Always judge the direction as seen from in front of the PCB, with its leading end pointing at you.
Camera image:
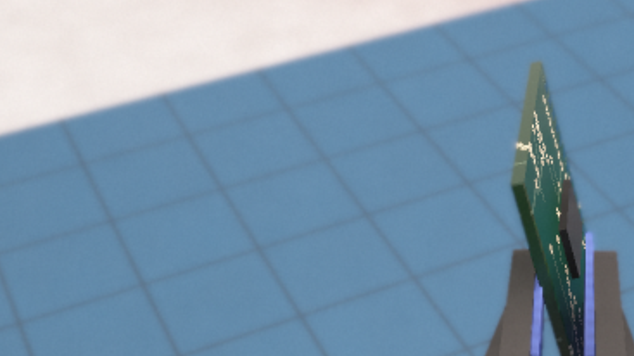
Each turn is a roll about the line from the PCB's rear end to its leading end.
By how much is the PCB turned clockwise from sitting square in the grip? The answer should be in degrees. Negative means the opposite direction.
15
